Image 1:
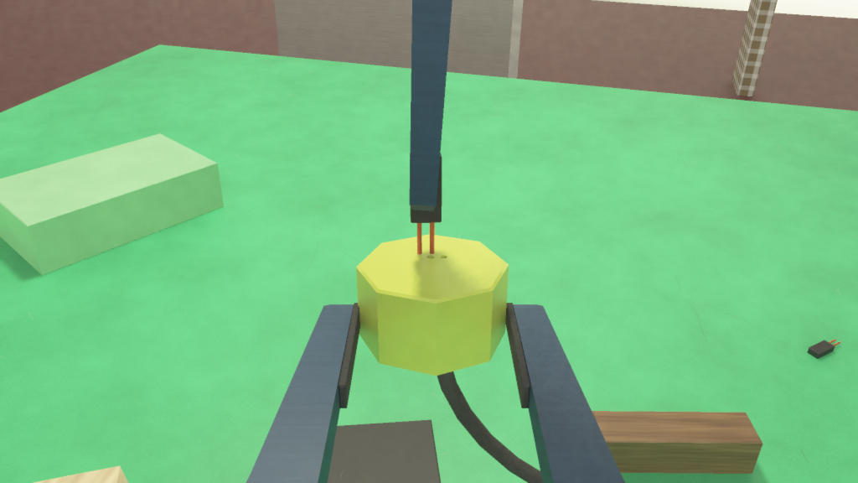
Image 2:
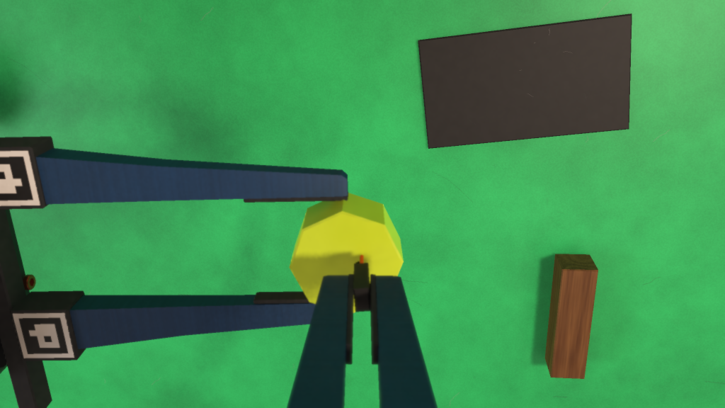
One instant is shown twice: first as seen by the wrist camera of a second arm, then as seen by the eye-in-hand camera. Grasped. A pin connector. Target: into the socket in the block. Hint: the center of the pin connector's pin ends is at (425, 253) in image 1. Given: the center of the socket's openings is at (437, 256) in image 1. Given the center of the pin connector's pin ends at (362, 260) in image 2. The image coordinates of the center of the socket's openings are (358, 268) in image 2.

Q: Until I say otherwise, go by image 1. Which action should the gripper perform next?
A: Move the pin connector 2.3 mm right and 1.0 mm toward the camera. Then push it straight in.
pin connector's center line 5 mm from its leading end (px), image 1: (425, 230)
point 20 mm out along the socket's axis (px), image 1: (437, 162)
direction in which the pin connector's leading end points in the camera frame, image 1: [0.00, 0.91, 0.41]
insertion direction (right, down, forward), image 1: [0.00, 0.91, 0.41]
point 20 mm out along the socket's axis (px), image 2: (357, 306)
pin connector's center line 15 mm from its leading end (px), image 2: (362, 288)
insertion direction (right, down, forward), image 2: [0.00, -0.35, 0.94]
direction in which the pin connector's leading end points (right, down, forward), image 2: [0.00, -0.35, 0.94]
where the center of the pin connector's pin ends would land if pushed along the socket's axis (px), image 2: (362, 260)
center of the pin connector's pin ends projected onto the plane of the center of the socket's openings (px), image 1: (425, 254)
